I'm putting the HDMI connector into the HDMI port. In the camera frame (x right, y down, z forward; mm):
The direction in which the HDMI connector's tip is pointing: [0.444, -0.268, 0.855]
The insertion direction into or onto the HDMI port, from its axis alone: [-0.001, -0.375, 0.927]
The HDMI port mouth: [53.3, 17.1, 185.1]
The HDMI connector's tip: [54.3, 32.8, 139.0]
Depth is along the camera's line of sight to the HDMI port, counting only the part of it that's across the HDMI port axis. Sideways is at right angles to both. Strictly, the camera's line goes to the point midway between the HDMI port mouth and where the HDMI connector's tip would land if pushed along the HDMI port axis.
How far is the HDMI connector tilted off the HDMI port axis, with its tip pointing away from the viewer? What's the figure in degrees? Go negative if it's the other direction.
19
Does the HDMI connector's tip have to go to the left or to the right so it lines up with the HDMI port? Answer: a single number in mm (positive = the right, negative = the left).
-2.3
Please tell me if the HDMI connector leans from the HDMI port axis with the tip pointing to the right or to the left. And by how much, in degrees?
20° right
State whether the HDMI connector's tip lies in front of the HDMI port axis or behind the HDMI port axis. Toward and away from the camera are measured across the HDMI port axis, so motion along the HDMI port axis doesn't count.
In front
